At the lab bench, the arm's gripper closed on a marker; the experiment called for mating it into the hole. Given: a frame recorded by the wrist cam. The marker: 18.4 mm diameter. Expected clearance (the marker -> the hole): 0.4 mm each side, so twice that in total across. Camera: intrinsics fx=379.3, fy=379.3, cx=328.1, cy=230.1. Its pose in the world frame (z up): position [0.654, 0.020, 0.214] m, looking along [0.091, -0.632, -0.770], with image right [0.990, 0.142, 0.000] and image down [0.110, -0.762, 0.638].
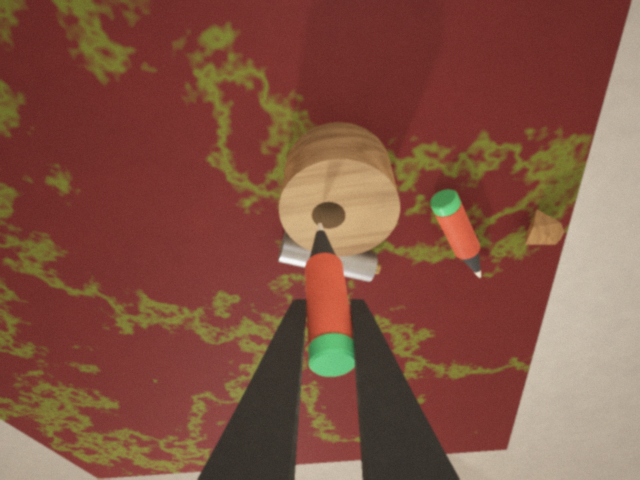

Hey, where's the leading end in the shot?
(319, 224)
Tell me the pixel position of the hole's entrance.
(328, 215)
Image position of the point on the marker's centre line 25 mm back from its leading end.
(322, 255)
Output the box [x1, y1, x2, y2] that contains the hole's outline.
[311, 201, 345, 228]
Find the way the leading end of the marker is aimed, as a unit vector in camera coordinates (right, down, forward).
[-0.08, -0.63, 0.77]
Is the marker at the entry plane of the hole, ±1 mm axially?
no
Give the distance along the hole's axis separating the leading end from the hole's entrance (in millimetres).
6.9 mm
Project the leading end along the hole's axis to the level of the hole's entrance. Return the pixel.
(319, 216)
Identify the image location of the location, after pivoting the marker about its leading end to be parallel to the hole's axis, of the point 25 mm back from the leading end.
(318, 255)
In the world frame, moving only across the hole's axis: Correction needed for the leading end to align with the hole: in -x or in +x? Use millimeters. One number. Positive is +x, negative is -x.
4.8
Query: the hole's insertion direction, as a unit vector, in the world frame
[0.00, 0.00, -1.00]
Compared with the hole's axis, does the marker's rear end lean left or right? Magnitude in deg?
right, 4°
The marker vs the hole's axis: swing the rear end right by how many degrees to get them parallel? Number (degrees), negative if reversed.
-4
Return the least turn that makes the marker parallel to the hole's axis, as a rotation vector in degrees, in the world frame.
[1, -4, 0]
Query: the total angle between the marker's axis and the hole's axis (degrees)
4°
